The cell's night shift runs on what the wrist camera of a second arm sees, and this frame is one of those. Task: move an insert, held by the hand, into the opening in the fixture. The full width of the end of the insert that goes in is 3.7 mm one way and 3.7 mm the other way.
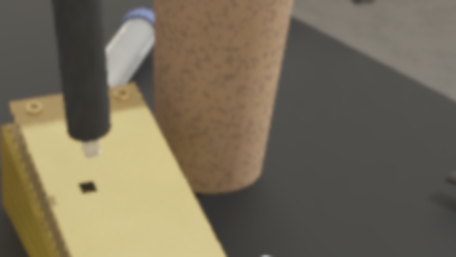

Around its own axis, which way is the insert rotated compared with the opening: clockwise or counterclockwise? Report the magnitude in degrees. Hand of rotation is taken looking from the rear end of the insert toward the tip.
Unclear from this view: somewhere between 9 degrees clockwise and 36 degrees counterclockwise. A closer look or another angle would help.
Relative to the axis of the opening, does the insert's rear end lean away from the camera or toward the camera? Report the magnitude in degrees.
0 degrees
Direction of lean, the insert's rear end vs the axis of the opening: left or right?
left
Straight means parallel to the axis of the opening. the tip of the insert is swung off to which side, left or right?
right
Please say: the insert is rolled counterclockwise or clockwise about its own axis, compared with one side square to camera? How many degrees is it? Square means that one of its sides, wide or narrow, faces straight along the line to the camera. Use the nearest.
Unclear from this view: probably between 20 degrees clockwise and 25 degrees counterclockwise. I'd look again from closer, or from another side.
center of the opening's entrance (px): [87, 187]
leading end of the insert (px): [91, 153]
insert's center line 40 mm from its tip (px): [77, 4]
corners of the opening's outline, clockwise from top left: [77, 183], [93, 180], [98, 191], [82, 194]
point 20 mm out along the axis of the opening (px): [94, 123]
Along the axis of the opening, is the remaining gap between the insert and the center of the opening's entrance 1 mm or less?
no
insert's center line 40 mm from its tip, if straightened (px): [107, 4]
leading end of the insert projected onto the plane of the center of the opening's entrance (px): [87, 187]
